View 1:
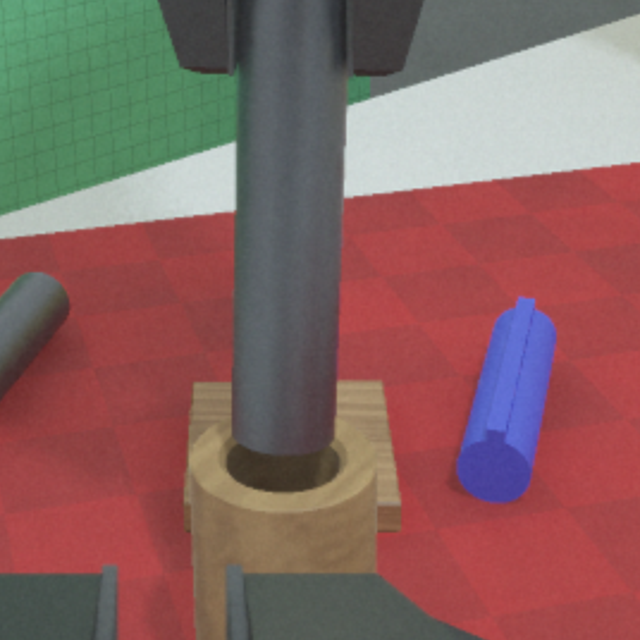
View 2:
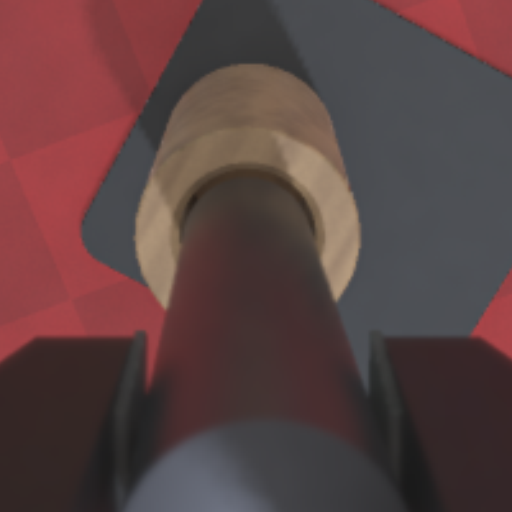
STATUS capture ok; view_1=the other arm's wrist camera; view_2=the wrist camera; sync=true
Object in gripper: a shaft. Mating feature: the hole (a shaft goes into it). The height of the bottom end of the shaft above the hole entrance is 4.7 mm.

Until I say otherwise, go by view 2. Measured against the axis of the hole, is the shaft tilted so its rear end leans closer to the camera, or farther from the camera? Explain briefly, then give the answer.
If it were straight, the shaft would be seen about 19° from end-on
It's seen about 12° from end-on
Its rear end leans 19 - 12 = 7° closer to the camera, so its leading end points farther from the camera
Answer: Closer
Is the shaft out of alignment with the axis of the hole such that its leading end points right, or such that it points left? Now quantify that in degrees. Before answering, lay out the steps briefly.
Leading end at (247, 241)
50 mm back along its center line: (252, 335)
If it were straight, that would be at (242, 387)
The difference has a component of 8.0 px right
At about 8.8 px/mm, that's 8.0 / 8.8 = 0.9 mm
Its rear end leans asin(0.9 / 50) = 1° that way, so its leading end points left
Answer: 1° left
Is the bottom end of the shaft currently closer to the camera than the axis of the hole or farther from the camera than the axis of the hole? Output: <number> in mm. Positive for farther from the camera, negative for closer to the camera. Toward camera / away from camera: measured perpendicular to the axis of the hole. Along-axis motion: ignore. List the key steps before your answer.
View 2: leading end at (247, 241), hole at (247, 237)
View 1: leading end at (283, 432), hole at (282, 456)
Let g be the gap along the axis, d the offset away from view 2's camera, and s the offset to the right in view 2
s ≈ 0.0 mm
In view 2 it looks 0.5 mm out along the axis: 0.33 g + 0.95 d = 0.5
In view 1 it looks 4.6 mm out along the axis: 0.84 g - 0.54 d - 0.07 s = 4.6
Solving: g = 4.8 mm, d = -1.1 mm
Answer: -1.1
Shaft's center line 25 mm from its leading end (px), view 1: (286, 312)
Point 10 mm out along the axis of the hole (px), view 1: (282, 411)
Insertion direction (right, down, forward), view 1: [0.04, 0.93, 0.38]
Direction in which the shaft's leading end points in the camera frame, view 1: [0.00, 0.96, 0.26]
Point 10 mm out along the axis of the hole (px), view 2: (246, 259)
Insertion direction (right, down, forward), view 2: [0.00, -0.16, 0.99]
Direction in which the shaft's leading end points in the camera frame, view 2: [-0.02, -0.04, 1.00]
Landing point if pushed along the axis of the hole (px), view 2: (247, 231)
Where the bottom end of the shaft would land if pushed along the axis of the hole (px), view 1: (283, 453)
